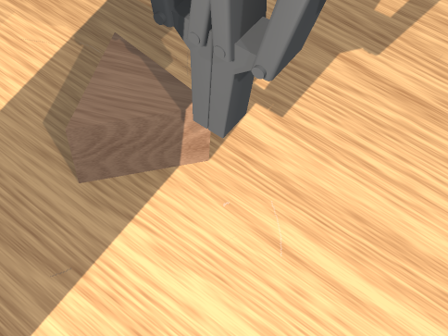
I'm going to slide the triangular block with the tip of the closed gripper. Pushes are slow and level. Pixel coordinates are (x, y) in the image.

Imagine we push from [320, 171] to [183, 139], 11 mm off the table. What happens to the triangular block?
It slides along with almost no turn.
